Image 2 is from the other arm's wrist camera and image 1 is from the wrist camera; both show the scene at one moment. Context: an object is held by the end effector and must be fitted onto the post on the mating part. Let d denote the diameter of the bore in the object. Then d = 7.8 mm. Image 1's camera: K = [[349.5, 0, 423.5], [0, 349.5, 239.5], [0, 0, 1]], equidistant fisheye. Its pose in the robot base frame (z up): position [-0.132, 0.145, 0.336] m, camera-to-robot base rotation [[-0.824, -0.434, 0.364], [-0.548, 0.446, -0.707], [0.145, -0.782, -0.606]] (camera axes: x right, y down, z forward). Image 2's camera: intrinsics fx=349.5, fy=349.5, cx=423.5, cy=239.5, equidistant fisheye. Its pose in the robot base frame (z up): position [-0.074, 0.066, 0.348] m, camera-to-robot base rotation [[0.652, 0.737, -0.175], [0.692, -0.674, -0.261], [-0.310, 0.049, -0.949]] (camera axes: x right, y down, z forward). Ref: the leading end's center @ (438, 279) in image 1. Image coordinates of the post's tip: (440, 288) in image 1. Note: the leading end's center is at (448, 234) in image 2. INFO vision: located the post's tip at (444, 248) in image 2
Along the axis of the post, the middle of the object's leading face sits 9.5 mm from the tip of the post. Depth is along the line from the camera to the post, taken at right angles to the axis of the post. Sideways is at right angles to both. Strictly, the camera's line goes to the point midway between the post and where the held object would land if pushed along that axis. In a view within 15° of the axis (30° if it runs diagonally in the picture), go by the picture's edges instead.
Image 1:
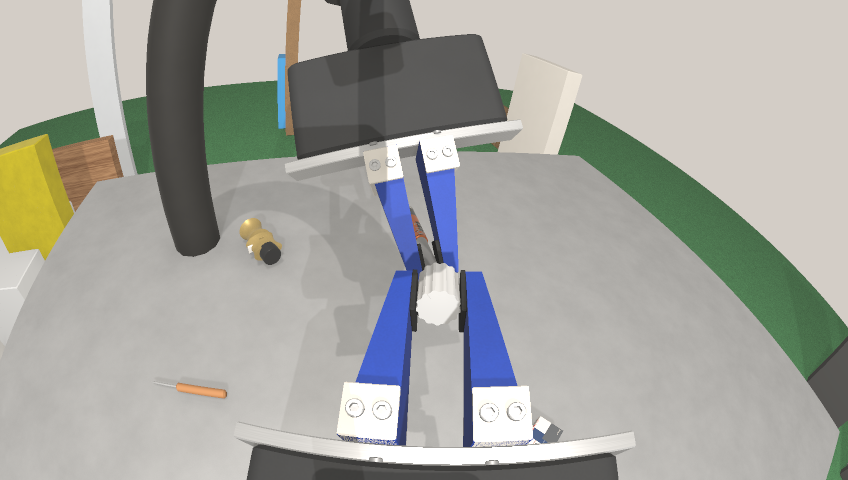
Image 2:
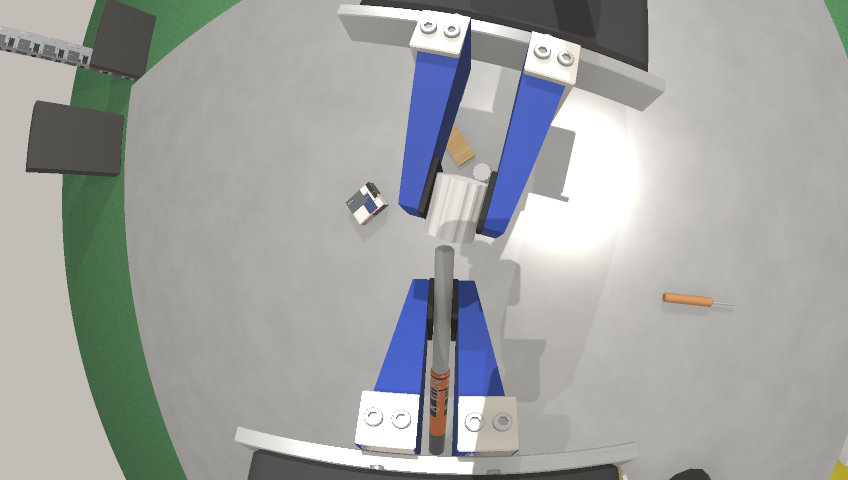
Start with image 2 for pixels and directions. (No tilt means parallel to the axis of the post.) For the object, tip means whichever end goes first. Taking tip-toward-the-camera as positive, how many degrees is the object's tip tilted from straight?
6 degrees
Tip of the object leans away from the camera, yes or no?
No
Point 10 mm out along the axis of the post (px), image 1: (444, 298)
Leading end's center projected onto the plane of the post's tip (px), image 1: (434, 270)
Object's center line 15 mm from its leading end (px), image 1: (438, 301)
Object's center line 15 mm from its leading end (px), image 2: (459, 192)
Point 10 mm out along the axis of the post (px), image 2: (445, 223)
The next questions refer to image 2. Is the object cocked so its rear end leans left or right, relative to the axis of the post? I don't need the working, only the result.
Right
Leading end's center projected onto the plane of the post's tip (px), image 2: (447, 259)
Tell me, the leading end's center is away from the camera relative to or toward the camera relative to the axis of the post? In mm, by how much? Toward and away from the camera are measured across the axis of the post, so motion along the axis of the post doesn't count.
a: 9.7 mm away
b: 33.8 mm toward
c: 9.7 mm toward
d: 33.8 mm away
c
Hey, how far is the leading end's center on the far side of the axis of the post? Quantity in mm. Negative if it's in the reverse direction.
-9.7
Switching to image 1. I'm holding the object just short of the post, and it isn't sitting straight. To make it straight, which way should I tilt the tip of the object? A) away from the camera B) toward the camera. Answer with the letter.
A
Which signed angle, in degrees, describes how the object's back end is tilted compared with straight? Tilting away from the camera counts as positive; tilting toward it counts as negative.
+4°
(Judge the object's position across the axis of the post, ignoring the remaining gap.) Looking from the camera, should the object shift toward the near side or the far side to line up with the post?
Far side
